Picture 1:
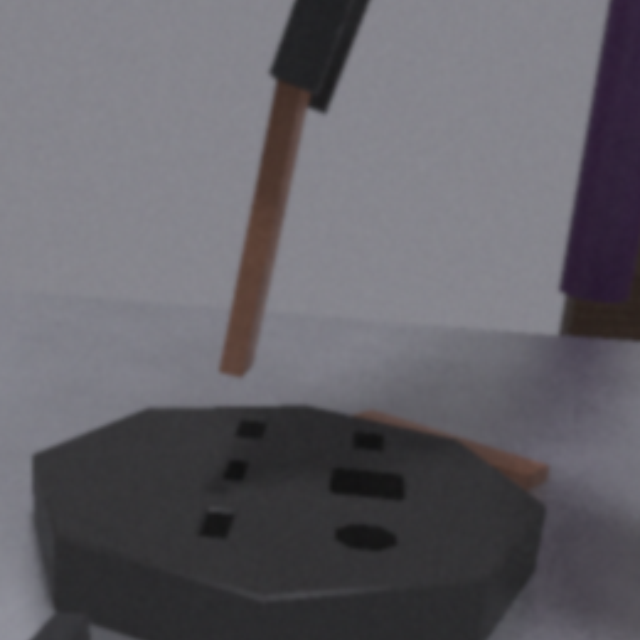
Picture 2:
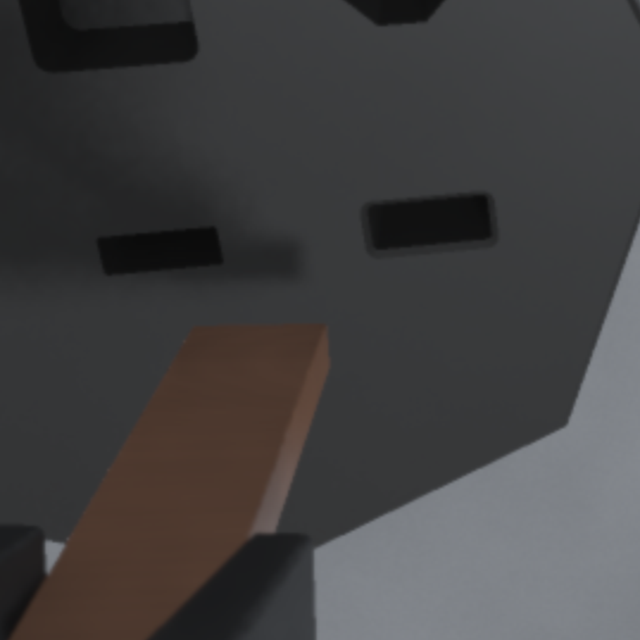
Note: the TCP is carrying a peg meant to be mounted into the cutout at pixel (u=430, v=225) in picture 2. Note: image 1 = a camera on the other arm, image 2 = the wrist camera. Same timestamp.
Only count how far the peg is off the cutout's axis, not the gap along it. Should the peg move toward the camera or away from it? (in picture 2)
toward
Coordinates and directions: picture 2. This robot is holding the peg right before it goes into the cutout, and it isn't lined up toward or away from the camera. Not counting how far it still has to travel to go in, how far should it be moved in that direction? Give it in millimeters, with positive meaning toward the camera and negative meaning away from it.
+4.5 mm
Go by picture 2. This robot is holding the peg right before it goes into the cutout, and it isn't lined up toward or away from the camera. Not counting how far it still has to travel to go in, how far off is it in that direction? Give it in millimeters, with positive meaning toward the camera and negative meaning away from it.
-4.5 mm
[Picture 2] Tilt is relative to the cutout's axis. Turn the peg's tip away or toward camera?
toward
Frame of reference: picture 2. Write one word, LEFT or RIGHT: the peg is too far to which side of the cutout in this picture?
LEFT
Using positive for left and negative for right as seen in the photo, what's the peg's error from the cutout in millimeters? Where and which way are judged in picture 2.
+19.0 mm
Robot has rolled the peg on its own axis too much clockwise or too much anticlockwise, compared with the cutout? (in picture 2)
clockwise
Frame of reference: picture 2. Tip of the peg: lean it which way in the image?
Left
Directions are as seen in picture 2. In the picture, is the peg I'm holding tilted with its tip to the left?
No
